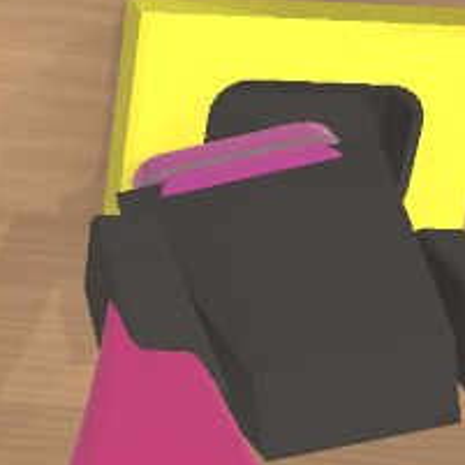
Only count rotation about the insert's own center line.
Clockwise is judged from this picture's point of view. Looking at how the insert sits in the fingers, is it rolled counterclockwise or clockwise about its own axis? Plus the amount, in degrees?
Counterclockwise, 17 degrees
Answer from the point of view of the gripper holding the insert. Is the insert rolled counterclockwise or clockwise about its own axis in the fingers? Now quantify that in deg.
Counterclockwise, 17 degrees
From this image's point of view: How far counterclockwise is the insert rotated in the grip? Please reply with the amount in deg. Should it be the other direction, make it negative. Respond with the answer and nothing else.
+17
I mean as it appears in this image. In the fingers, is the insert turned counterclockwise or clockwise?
Counterclockwise
